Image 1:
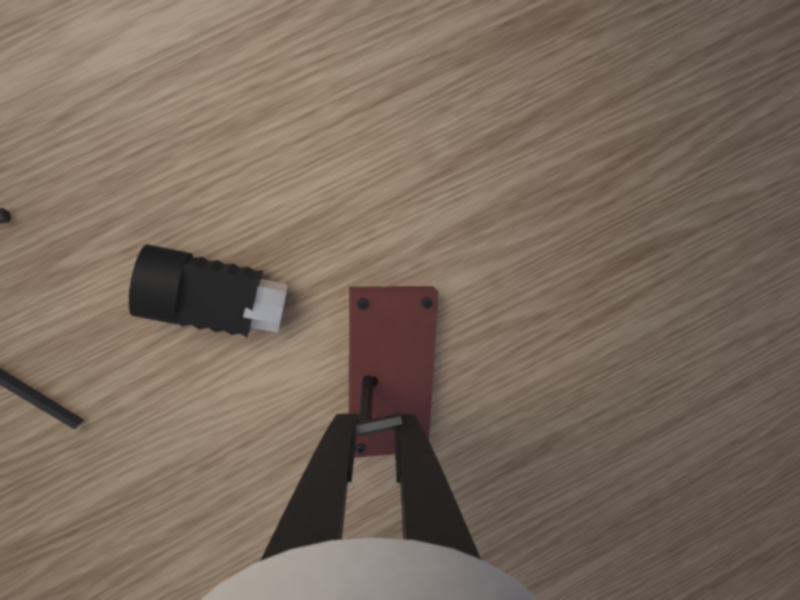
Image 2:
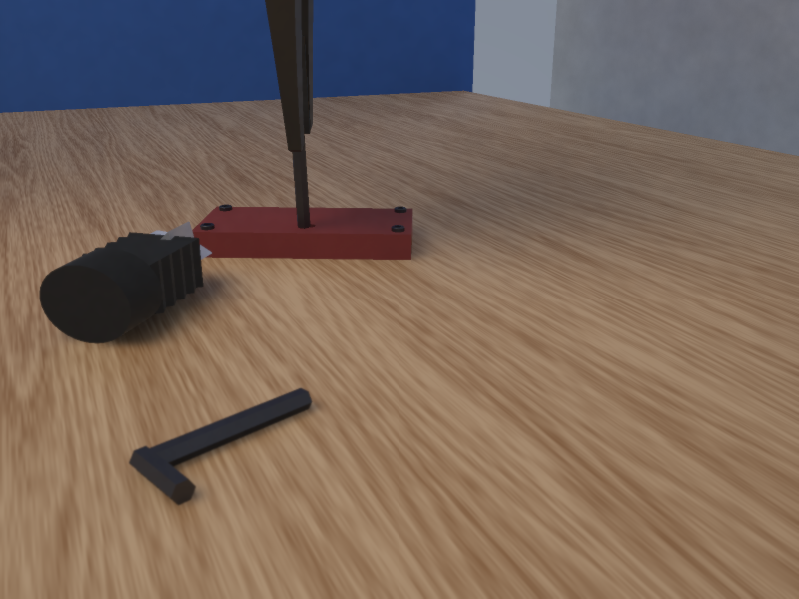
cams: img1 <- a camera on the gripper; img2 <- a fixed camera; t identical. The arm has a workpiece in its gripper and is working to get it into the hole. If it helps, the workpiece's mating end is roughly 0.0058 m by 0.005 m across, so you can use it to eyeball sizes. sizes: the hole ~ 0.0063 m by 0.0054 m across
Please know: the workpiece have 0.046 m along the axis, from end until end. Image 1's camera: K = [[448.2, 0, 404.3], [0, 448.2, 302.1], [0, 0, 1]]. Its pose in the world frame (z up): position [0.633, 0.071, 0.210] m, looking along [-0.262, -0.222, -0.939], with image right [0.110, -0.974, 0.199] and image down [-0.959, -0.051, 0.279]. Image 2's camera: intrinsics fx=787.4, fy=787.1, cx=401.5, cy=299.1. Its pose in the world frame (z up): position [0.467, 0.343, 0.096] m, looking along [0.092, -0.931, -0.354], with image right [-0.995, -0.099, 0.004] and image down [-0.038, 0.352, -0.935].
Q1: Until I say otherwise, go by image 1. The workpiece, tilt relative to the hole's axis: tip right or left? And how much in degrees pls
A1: right, 8°
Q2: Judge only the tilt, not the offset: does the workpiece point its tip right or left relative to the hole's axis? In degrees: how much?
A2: right, 8°
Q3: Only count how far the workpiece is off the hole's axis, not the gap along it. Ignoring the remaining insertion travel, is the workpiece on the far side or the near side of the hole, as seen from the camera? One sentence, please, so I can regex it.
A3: It is on the near side.
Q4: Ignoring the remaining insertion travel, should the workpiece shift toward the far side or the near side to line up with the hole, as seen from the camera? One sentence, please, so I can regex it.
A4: It should shift toward the far side.
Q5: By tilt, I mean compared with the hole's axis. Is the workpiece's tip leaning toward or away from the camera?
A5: It's leaning away from the camera.
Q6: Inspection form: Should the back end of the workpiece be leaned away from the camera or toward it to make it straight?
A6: The back end should be leaned 2° away from the camera.
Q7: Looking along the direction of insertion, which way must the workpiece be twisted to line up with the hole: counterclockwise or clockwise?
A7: clockwise
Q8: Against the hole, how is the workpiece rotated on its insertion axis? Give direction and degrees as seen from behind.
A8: Anticlockwise 14°
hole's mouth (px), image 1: [372, 381]
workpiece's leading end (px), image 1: [367, 379]
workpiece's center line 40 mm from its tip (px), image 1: [364, 423]
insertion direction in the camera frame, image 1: [-0.20, -0.28, 0.94]
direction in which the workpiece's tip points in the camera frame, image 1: [-0.05, -0.28, 0.96]
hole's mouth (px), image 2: [308, 225]
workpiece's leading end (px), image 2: [303, 226]
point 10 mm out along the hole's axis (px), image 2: [307, 201]
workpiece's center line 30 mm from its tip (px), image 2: [298, 155]
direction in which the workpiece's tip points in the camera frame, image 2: [0.00, 0.87, 0.49]
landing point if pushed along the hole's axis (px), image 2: [303, 227]
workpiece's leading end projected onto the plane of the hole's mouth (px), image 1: [367, 379]
